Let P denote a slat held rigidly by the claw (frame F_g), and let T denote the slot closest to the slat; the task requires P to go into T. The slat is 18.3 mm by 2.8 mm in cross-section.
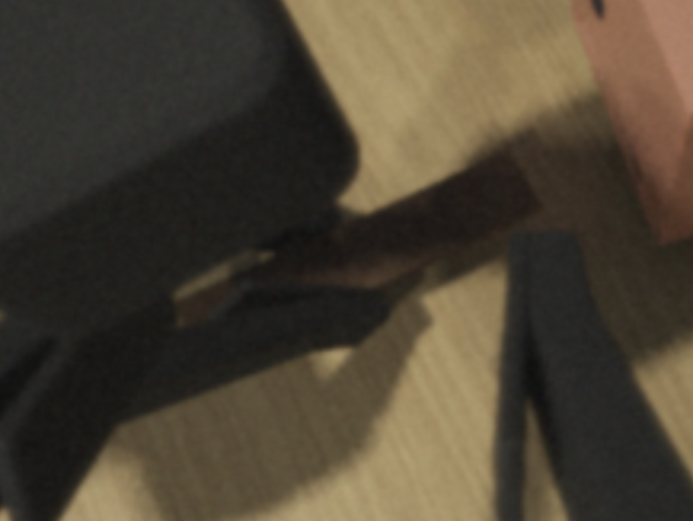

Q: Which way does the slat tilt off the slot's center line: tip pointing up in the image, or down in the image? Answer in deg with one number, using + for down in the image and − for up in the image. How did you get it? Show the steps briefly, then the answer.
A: Tip at [525, 180]
50 mm back along its center line: [336, 268]
If it were straight, that would be at [324, 233]
The difference has a component of 36.1 px down in the image
At about 4.23 px/mm, that's 36.1 / 4.23 = 8.5 mm
Its rear end leans asin(8.5 / 50) = 10° that way, so its tip points up in the image
So: -10
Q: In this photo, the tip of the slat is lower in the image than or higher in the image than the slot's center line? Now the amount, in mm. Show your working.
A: Tip at [525, 180], slot at [628, 146]
Gap along the axis ≈ 27.3 mm
Pushed straight in, it lands at [630, 152]
Its miss has a component of 6.4 px down in the image
Scale that way ≈ 4.02 px/mm
Offset = 6.4 / 4.02 = 1.6 mm
So: 1.6 mm lower
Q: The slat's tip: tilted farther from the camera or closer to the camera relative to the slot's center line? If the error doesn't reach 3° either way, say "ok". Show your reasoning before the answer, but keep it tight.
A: If it were straight, the slat would be seen about 84° from end-on
It's seen about 77° from end-on
Its rear end leans 84 - 77 = 7° closer to the camera, so its tip points farther from the camera
So: Farther
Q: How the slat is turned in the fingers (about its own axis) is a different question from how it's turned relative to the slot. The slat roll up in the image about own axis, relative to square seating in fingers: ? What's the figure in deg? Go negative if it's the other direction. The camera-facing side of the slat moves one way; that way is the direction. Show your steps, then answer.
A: Across its tip, its midline runs from [508, 151] to [543, 209]
Square in the fingers, that would run from [508, 151] to [543, 209]
So it's rolled about 0°
So: 0
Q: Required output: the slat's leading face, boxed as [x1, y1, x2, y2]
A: [508, 148, 543, 212]
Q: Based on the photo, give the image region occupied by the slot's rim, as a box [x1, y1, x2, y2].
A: [615, 108, 642, 184]
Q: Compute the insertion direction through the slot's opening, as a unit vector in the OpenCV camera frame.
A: [0.96, -0.26, 0.12]
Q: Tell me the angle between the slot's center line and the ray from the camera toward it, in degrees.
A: 78
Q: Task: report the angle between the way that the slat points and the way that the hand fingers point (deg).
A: 53
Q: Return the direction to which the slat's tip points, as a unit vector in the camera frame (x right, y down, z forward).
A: [0.88, -0.42, 0.23]
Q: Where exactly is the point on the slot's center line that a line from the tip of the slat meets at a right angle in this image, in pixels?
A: [523, 173]
